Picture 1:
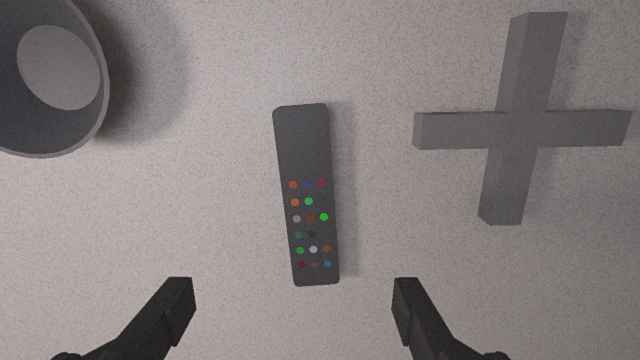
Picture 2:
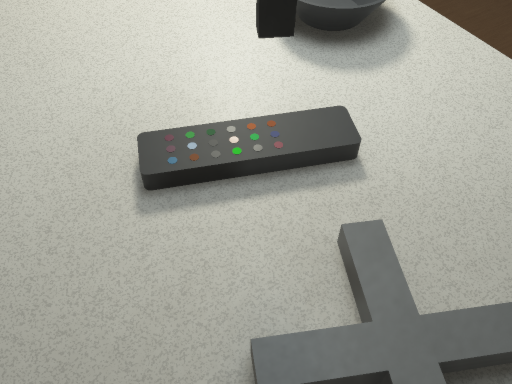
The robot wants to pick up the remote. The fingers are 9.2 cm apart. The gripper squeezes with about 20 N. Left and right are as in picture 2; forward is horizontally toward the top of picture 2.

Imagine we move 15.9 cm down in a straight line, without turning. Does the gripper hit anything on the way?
Yes
